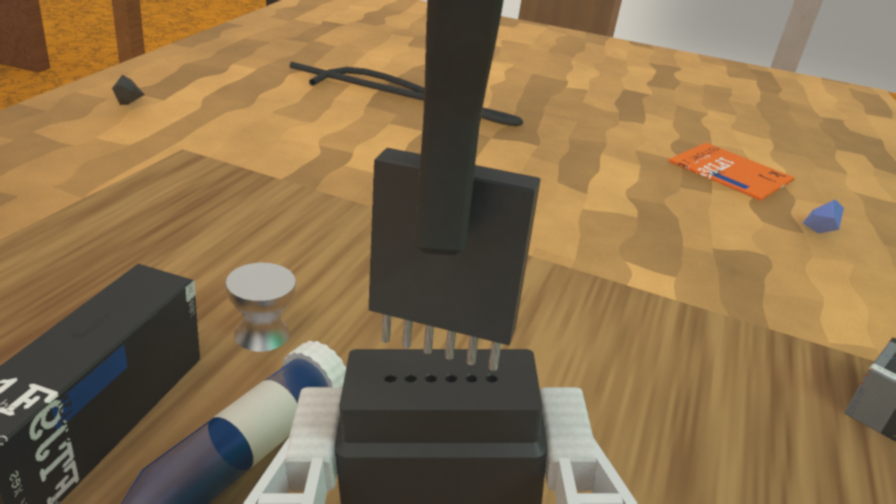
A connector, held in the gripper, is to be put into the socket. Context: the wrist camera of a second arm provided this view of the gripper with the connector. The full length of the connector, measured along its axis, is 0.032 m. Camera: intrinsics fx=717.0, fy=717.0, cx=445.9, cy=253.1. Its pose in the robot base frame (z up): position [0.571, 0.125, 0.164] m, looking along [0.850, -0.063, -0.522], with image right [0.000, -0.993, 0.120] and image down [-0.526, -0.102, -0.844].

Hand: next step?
Tilt the connector's back end 5 degrees left, pivoting on its tip. Twist it 17 degrees counterclockwise, as seen from its back end. Shift the connector 7.6 mm farther from the camera. Then guide it straight in.
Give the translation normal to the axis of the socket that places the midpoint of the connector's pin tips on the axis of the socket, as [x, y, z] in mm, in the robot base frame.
[7.6, -0.4, -0.1]
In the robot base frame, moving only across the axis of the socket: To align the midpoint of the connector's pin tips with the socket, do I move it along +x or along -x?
+x
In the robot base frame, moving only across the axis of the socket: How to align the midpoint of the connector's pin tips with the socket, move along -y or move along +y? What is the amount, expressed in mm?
-y, 0.4 mm
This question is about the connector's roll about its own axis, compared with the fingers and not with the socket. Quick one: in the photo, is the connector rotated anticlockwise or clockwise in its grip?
It's rotated clockwise in its grip.
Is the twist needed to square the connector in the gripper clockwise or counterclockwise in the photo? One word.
counterclockwise
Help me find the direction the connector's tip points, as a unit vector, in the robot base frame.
[-0.02, -0.03, -1.00]
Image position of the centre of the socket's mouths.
(441, 377)
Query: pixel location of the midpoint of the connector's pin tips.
(438, 353)
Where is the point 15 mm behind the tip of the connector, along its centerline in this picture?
(446, 272)
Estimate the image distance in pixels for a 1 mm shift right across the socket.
5.8
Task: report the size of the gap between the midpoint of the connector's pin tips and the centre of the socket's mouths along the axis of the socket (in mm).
11.3 mm
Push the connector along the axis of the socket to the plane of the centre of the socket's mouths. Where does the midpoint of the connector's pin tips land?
(438, 408)
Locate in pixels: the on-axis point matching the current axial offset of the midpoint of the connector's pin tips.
(440, 324)
